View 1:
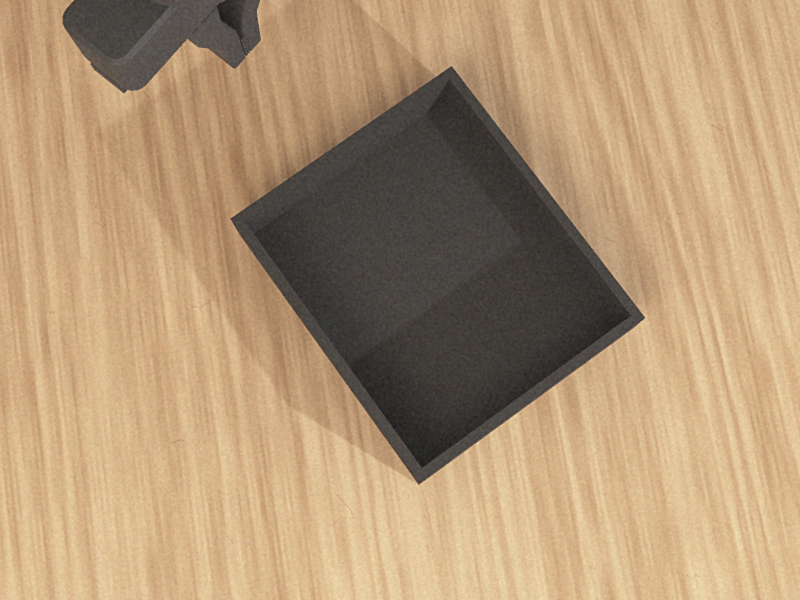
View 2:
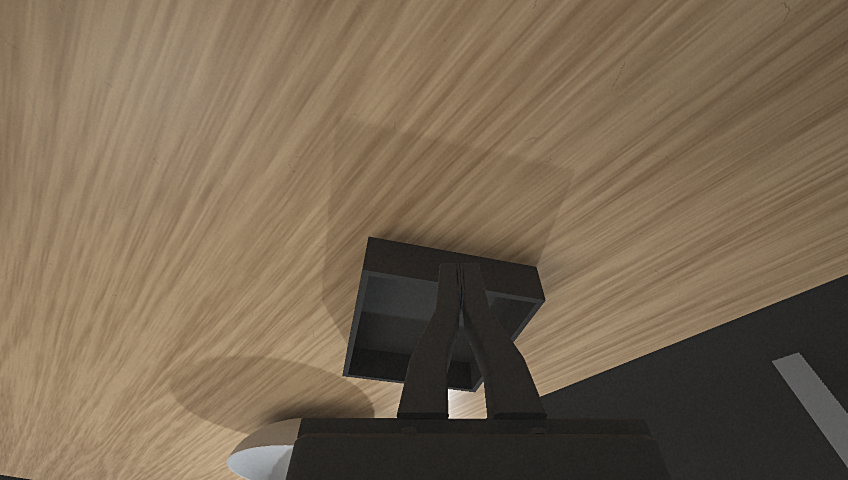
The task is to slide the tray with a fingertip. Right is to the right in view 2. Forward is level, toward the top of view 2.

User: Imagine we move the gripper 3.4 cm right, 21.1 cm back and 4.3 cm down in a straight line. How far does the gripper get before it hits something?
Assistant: About 16.8 cm
